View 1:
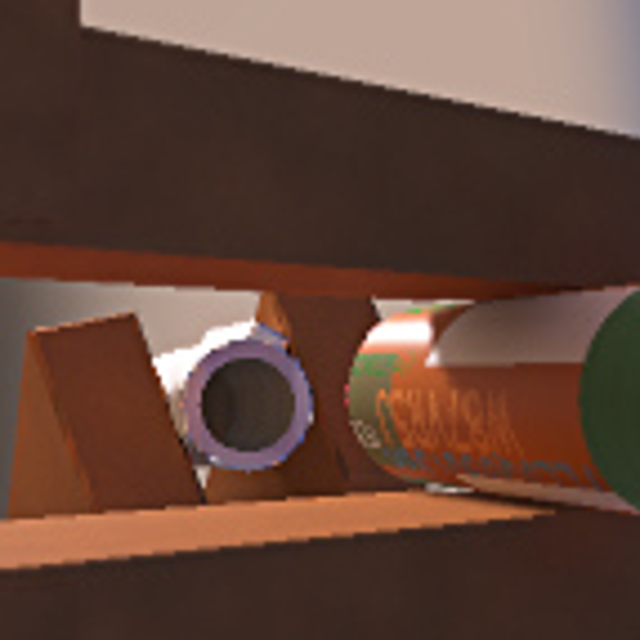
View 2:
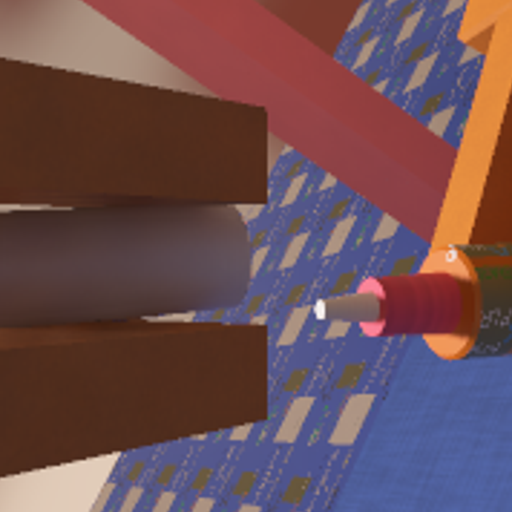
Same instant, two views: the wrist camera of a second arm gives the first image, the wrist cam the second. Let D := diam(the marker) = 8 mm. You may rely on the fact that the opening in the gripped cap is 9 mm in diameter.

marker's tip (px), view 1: x=359, y=393
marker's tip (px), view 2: x=320, y=310
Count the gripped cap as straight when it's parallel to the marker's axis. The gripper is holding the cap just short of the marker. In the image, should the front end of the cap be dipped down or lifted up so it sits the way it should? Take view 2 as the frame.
down
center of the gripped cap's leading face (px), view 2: x=229, y=254
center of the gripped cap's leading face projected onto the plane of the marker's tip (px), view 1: x=284, y=406
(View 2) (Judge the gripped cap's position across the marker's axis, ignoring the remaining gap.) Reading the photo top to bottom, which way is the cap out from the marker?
Toward the top
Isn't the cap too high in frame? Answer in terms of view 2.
Yes
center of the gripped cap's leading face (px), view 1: x=248, y=404
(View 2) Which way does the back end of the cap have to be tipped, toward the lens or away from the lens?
Away from the lens
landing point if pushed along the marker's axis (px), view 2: x=317, y=251
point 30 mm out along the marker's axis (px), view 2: x=78, y=323
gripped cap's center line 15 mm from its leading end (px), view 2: x=106, y=263
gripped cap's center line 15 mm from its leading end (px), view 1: x=213, y=407
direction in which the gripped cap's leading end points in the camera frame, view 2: [0.89, -0.07, 0.46]
